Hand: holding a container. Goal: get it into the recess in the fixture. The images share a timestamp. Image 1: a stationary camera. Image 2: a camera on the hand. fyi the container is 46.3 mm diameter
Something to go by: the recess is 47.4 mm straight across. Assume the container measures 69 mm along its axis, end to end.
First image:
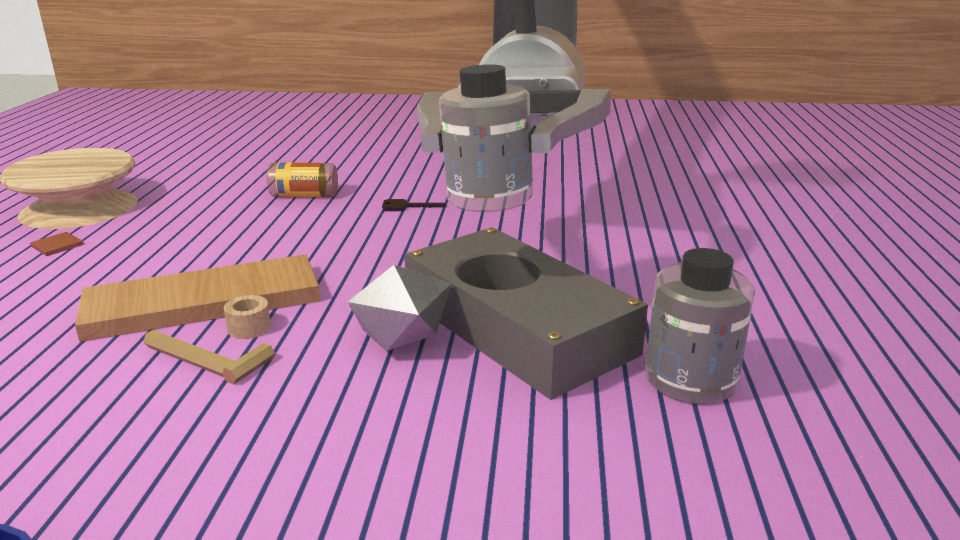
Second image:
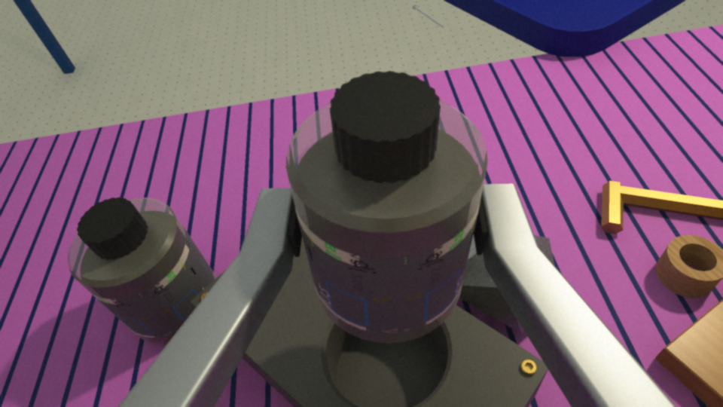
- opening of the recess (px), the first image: (498, 269)
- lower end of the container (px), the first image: (490, 198)
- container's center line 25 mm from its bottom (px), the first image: (487, 153)
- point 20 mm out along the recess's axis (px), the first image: (499, 237)
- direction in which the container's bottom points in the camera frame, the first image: [0.06, 0.90, 0.43]
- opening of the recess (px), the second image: (385, 347)
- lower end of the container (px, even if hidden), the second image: (387, 276)
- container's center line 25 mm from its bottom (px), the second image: (386, 229)
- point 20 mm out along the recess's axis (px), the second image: (381, 324)
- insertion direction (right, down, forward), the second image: [0.12, 0.64, 0.76]
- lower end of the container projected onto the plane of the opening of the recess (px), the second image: (396, 336)
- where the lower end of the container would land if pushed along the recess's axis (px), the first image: (490, 272)

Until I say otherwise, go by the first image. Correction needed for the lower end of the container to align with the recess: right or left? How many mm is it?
5 mm right

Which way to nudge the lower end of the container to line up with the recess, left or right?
right

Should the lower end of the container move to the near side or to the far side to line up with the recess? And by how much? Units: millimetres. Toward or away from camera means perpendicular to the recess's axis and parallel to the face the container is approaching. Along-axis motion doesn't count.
3 mm to the far side

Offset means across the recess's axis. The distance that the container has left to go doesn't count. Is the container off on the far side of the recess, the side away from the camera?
No

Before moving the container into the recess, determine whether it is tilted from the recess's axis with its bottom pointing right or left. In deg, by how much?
4° right

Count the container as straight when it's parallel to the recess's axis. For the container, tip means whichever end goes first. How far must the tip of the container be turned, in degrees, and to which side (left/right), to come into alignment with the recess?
4 degrees, left

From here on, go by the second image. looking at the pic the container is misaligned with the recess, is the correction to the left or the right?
to the left

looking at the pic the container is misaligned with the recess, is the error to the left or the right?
to the right
